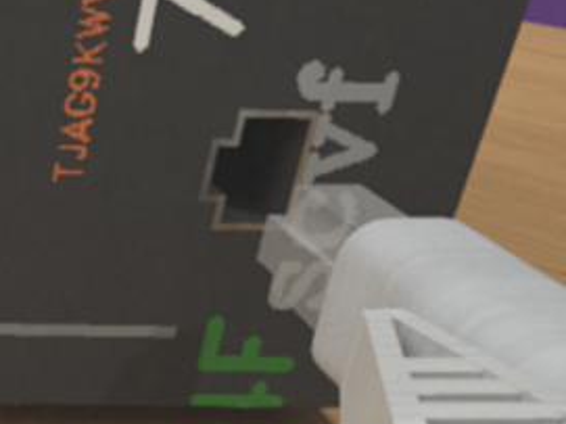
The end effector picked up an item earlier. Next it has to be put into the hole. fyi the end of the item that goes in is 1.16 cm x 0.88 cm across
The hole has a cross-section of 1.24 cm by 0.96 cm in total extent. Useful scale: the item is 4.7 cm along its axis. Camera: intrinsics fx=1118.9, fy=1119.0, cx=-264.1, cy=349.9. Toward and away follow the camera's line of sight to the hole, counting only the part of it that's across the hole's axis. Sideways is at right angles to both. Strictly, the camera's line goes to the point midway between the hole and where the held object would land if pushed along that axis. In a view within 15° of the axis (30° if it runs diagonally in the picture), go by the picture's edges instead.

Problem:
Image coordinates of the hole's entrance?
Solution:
x=264, y=171

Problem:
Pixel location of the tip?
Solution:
x=313, y=236

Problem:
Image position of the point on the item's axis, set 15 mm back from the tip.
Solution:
x=388, y=297

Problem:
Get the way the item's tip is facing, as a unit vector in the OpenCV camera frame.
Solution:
[-0.02, -0.47, 0.88]

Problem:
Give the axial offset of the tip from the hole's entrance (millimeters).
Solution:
9.2 mm

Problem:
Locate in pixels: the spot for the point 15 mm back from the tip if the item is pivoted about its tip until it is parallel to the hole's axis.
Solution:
x=388, y=297

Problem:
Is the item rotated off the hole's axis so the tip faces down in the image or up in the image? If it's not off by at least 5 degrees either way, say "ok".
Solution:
ok

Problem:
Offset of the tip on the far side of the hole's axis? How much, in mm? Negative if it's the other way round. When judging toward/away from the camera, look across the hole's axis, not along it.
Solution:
3.9

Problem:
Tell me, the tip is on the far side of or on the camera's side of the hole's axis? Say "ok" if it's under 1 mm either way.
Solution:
far side

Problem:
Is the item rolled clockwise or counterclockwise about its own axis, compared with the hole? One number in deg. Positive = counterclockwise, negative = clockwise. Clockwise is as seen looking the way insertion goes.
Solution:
1

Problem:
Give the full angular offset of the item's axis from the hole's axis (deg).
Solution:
0 degrees
